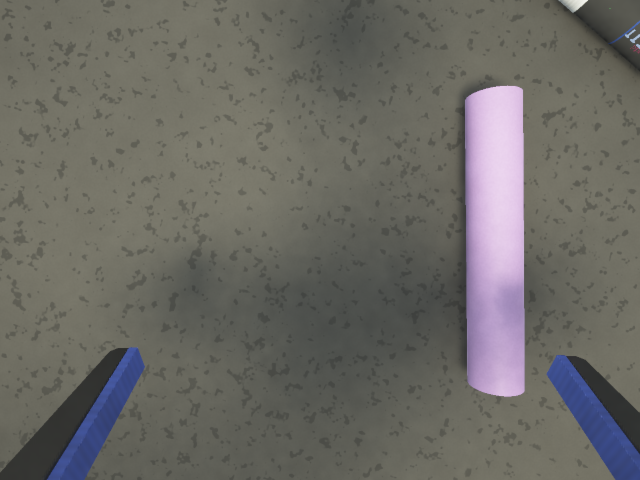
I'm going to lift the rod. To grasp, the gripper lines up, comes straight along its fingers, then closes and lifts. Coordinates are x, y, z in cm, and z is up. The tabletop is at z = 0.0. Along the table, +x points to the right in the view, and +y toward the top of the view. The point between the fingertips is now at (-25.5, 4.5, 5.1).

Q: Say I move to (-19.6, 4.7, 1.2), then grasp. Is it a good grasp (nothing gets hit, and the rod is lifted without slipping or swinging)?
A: Yes
